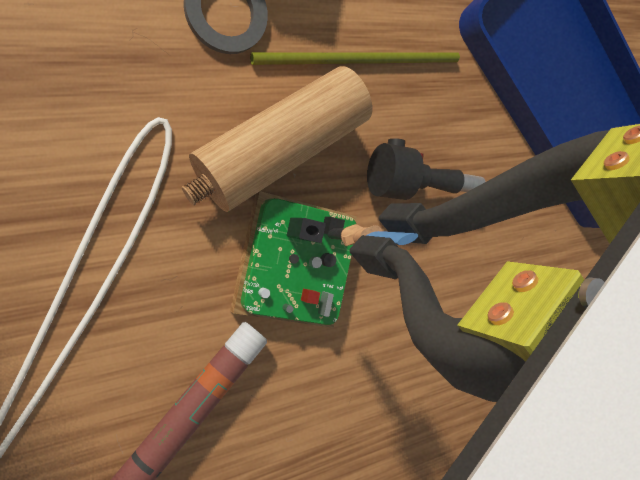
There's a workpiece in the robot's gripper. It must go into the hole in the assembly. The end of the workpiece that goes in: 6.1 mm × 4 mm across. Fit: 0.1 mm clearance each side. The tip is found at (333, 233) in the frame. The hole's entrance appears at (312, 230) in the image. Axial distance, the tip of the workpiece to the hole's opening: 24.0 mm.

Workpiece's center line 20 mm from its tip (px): (359, 235)
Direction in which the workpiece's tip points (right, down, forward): [-0.46, -0.05, 0.89]
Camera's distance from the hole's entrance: 22.4 cm
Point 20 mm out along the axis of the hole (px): (332, 232)
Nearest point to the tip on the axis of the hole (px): (336, 232)
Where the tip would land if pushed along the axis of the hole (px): (309, 231)
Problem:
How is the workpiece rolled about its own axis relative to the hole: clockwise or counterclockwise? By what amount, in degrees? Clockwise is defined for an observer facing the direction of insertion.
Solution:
Counterclockwise, 30°
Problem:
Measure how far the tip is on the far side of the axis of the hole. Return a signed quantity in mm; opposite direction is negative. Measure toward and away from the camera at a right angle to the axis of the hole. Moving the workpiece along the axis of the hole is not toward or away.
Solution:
-1
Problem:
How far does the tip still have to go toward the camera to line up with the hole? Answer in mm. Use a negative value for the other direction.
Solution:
-1
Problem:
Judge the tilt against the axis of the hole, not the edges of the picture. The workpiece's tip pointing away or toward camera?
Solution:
toward
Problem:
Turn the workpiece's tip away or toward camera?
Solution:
away
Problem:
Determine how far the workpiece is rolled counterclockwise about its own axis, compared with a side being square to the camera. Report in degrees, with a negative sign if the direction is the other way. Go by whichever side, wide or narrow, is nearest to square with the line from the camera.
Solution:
22
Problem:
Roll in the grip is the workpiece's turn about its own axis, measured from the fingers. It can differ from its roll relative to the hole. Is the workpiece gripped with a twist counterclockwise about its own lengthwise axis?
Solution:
No
